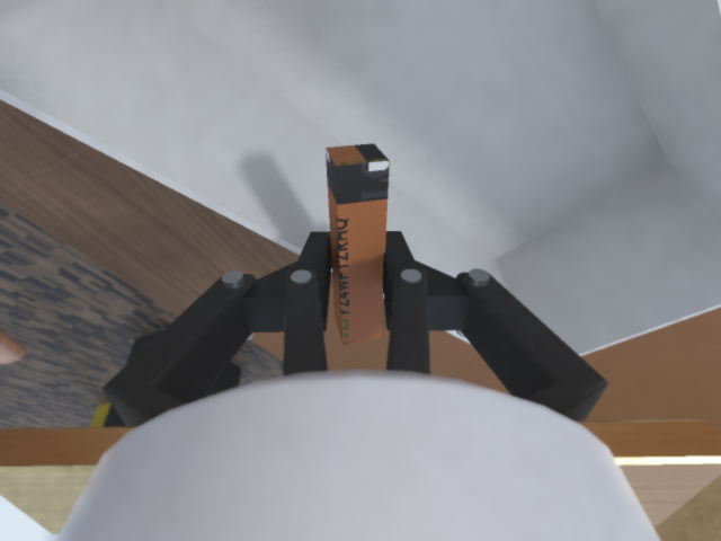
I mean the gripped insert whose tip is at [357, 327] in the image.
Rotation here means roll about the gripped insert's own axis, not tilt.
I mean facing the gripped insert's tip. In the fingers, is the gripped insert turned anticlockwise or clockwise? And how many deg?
Clockwise, 14°
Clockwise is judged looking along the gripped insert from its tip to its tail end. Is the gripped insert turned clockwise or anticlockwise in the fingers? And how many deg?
Clockwise, 14°
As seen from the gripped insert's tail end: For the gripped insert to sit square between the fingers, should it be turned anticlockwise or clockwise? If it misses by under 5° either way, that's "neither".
Clockwise
